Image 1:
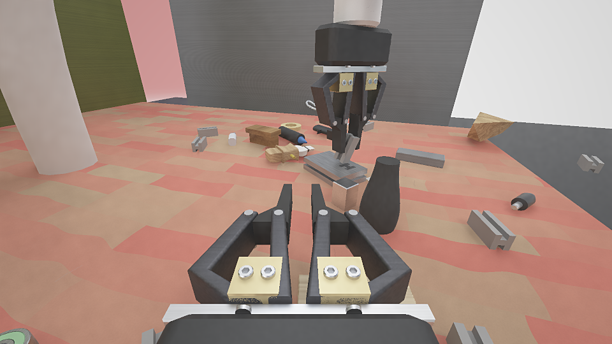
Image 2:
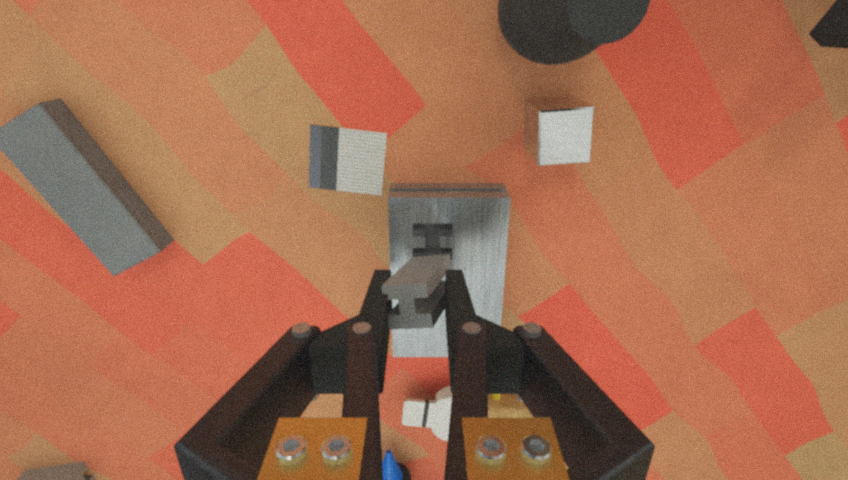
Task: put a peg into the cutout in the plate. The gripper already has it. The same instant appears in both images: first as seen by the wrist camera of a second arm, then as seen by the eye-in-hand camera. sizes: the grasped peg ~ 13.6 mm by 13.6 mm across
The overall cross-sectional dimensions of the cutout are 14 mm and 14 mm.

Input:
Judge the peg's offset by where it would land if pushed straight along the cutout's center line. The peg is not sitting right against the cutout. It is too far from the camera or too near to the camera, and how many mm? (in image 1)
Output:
Too far from the camera, by 7.2 mm.
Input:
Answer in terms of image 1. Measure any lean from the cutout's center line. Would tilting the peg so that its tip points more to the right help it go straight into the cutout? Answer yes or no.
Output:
yes
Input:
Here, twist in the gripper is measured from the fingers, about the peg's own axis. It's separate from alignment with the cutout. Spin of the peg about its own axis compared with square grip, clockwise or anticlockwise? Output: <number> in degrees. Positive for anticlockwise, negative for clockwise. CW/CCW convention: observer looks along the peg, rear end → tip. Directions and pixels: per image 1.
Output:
9
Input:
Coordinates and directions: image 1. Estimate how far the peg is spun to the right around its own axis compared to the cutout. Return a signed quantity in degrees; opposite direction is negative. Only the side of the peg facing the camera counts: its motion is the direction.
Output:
11
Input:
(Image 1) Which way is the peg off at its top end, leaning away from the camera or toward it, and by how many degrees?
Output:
Away from the camera, 4°
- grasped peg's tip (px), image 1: (341, 160)
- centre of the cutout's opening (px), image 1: (347, 166)
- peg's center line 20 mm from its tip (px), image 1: (348, 144)
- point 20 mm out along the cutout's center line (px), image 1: (349, 149)
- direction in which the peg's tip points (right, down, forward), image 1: [-0.33, 0.86, 0.39]
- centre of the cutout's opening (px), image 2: (432, 242)
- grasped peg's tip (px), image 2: (433, 274)
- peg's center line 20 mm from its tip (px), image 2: (417, 293)
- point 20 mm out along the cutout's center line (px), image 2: (433, 268)
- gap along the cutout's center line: 3.9 mm
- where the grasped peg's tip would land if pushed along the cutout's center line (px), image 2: (433, 269)
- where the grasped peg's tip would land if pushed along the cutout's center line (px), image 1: (340, 163)
